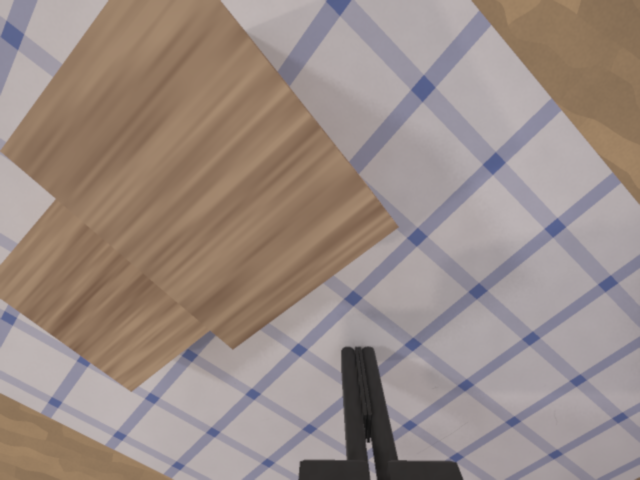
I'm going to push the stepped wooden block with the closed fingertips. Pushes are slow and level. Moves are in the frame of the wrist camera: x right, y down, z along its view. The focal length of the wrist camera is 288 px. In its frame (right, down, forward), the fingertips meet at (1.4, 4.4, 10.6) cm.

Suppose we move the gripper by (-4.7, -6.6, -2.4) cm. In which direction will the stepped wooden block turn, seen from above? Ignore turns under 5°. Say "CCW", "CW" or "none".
CCW
